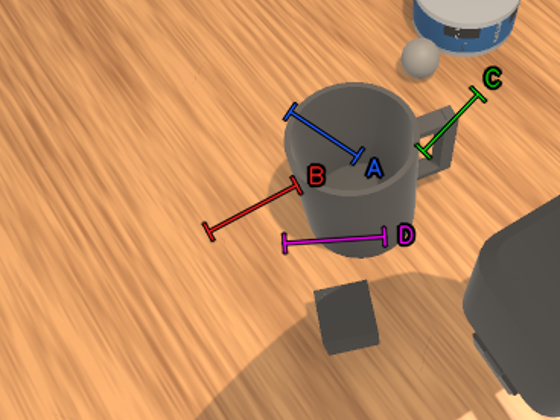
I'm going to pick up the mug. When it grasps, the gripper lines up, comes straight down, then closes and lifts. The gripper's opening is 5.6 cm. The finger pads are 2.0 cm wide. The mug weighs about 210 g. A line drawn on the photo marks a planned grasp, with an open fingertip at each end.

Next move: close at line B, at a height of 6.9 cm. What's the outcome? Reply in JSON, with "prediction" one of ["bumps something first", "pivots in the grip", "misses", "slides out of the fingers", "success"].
{"prediction": "bumps something first"}
